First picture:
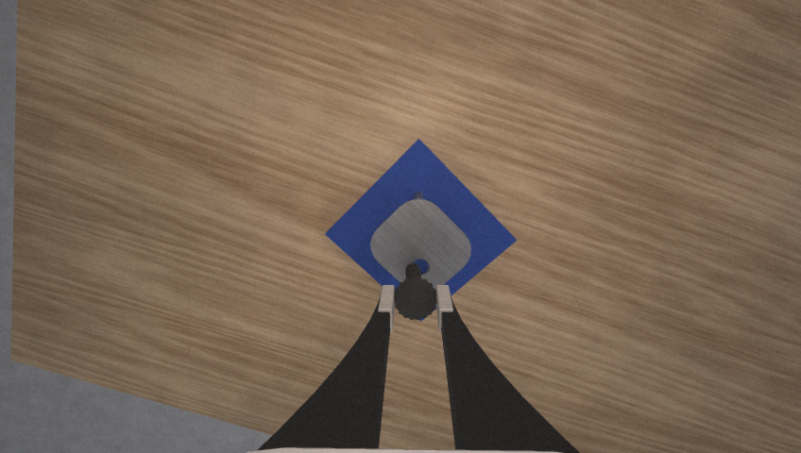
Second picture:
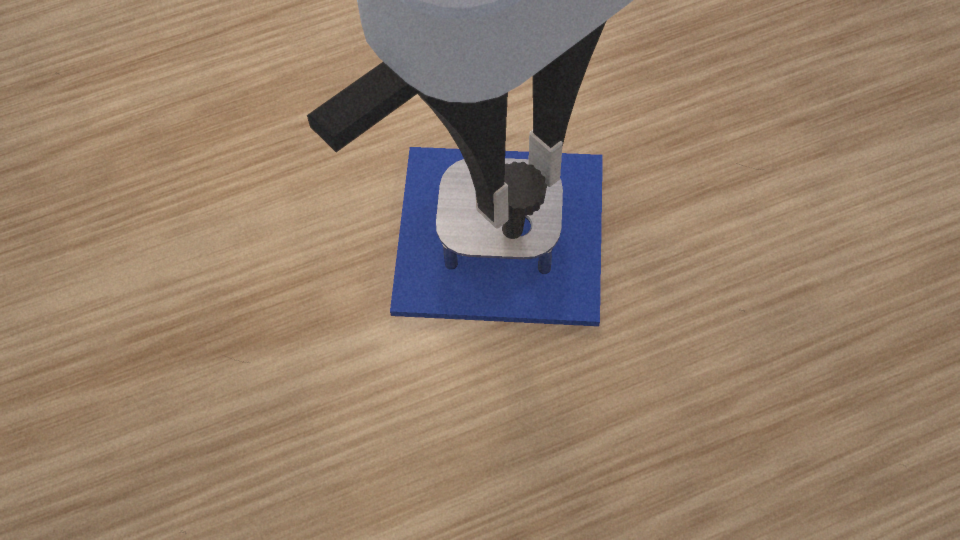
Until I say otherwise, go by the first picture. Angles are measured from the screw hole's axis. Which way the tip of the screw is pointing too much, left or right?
It points too much to the left.
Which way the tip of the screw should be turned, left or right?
It should be turned to the right.
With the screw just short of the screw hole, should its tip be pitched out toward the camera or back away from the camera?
Back away from the camera
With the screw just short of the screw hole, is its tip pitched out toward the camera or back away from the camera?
Out toward the camera
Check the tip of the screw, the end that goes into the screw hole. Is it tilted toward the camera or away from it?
Toward the camera
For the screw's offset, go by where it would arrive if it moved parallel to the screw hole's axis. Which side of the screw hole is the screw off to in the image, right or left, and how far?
Left, 4 mm
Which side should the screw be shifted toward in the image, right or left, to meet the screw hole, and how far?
Right, 4 mm
